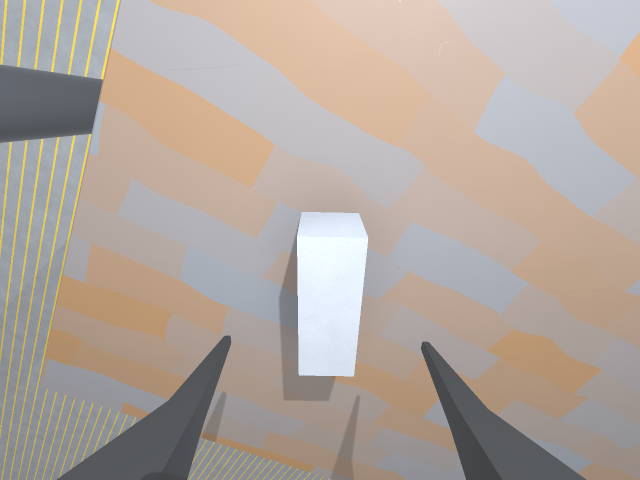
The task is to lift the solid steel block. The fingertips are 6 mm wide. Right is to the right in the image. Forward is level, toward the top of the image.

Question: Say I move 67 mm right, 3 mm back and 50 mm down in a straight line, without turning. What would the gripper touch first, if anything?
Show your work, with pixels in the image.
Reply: Path of the gripper's tip: [326, 341] to [422, 290]
Height above the table: 63 mm to 13 mm
After 42 mm, a finger hits the solid steel block at [298, 307].
Answer: The solid steel block
